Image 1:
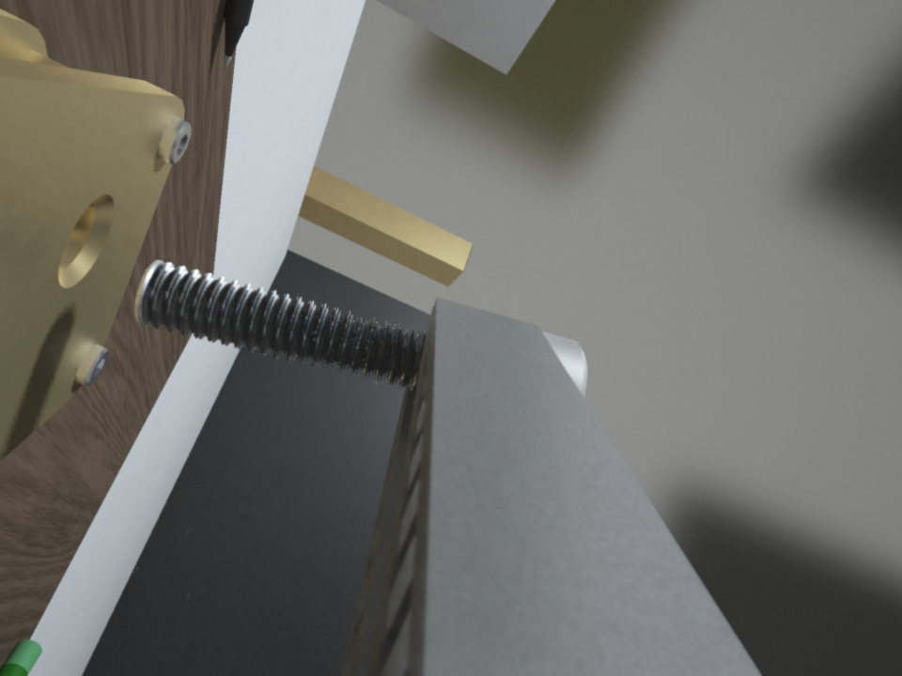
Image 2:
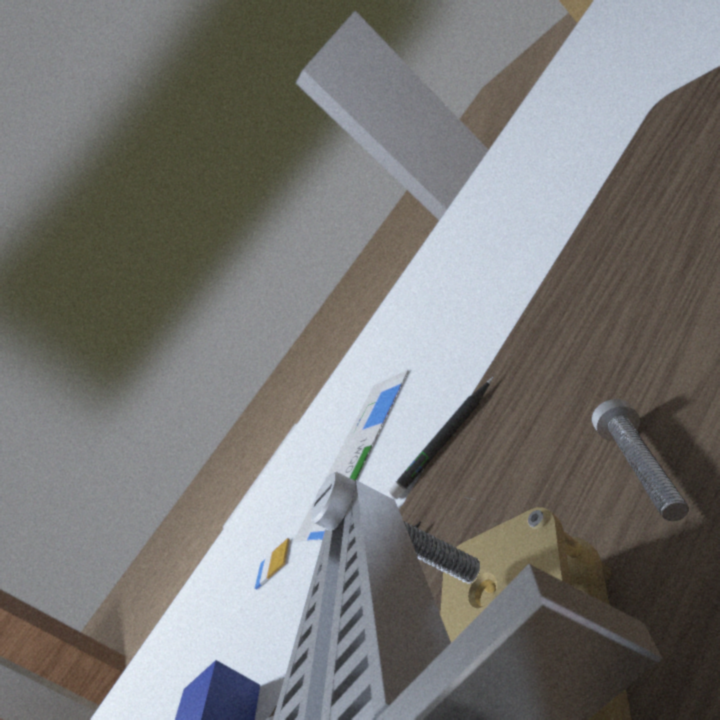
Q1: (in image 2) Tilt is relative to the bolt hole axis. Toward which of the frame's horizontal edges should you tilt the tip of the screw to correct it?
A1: Toward the bottom edge

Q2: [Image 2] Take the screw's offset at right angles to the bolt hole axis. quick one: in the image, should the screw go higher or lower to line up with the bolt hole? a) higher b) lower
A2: b

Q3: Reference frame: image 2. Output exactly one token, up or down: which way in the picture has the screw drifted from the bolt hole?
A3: up

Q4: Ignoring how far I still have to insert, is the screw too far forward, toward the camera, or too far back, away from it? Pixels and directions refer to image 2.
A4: It's too far forward.

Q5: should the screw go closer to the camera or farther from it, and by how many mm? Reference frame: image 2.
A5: farther from the camera, 1.5 mm

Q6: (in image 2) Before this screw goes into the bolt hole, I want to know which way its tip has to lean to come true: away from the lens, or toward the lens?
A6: Away from the lens

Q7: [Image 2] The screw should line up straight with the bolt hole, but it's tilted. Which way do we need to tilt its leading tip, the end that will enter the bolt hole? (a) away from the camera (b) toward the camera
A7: a
